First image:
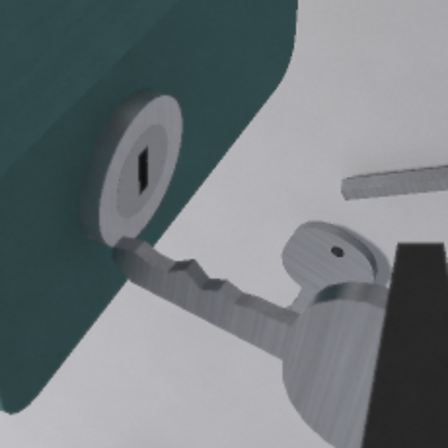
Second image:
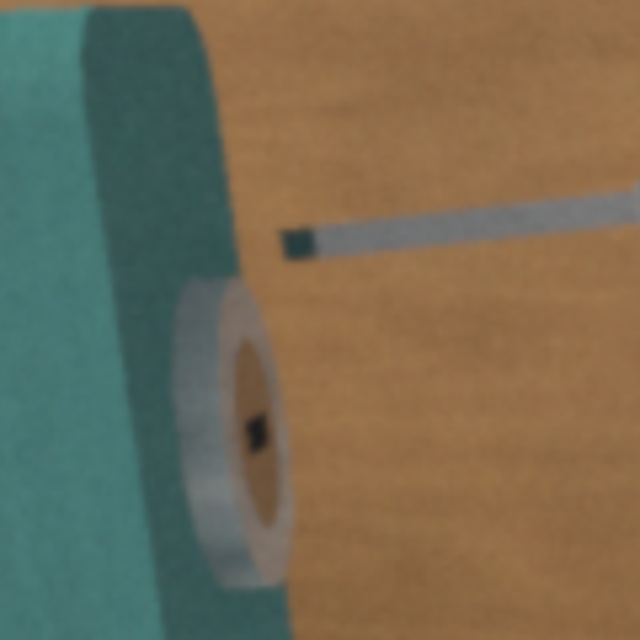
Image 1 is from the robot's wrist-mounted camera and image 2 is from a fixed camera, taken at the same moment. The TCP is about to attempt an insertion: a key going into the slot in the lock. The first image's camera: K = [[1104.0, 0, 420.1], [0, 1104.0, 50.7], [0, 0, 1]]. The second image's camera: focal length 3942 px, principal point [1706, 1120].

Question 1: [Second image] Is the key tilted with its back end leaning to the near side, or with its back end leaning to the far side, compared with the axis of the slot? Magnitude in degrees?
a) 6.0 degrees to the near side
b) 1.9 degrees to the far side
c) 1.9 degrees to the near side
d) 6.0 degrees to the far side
a
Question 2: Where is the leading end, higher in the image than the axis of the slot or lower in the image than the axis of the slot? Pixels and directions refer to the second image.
higher
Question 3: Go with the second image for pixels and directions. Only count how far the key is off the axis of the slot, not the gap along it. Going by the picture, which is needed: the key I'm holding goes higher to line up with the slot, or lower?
lower
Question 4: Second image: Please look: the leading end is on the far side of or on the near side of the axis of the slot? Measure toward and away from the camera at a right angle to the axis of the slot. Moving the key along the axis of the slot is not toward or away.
near side
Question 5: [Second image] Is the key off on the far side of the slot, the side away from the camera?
No
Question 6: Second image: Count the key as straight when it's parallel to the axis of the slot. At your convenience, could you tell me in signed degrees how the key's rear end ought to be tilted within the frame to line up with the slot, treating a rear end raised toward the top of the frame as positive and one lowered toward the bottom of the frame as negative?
-3.3°
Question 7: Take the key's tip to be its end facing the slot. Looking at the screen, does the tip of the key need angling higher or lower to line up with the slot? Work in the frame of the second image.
Higher
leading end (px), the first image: [117, 247]
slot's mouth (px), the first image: [143, 171]
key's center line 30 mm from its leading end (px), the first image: [335, 358]
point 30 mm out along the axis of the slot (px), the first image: [355, 245]
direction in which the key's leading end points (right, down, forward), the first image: [-0.90, -0.40, 0.18]
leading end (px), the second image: [285, 245]
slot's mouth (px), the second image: [256, 433]
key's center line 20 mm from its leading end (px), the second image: [584, 212]
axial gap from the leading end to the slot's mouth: 3.7 mm
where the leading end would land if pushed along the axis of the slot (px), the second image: [228, 248]
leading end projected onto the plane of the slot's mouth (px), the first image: [90, 237]
